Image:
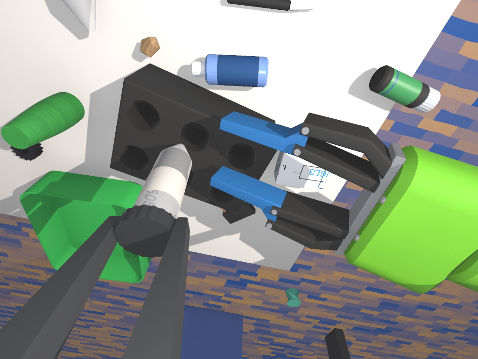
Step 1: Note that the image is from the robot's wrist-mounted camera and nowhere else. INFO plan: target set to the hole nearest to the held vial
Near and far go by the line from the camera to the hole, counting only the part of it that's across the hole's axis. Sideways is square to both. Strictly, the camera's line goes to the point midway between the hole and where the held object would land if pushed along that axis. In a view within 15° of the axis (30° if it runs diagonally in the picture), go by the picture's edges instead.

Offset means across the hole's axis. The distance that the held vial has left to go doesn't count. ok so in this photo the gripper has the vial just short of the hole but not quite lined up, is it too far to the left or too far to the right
too far to the left

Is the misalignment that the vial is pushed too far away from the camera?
Yes

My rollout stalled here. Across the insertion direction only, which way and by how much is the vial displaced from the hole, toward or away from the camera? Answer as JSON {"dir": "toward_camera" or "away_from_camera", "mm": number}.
{"dir": "away_from_camera", "mm": 10}

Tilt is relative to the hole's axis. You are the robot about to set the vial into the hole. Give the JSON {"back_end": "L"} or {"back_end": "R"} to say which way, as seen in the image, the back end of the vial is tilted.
{"back_end": "R"}

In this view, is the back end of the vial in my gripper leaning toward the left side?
No
